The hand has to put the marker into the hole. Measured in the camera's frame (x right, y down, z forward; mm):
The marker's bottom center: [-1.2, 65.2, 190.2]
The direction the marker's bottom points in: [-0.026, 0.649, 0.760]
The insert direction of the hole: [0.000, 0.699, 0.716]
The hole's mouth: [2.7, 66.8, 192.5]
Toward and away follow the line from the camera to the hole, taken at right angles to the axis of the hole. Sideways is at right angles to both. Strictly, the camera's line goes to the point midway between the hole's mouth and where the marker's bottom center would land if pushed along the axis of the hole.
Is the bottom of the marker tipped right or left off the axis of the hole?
left

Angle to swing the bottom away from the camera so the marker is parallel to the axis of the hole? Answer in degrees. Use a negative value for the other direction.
-4

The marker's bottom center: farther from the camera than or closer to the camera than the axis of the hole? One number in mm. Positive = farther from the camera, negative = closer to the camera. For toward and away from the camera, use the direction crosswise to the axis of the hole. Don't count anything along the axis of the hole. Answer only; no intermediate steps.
0

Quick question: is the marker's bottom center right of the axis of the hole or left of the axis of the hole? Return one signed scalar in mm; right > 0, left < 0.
-4
